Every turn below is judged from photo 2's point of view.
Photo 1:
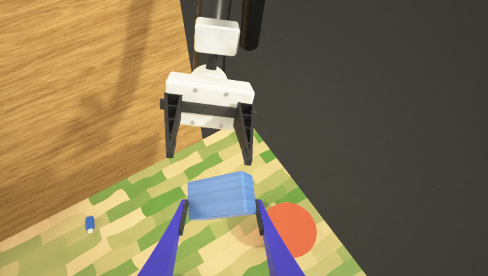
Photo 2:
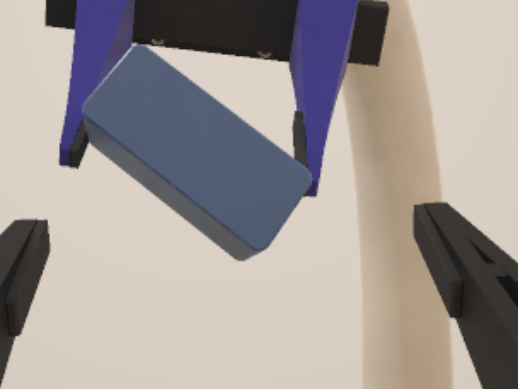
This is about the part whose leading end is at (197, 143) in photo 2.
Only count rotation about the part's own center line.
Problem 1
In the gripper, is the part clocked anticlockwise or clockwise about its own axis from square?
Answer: Clockwise
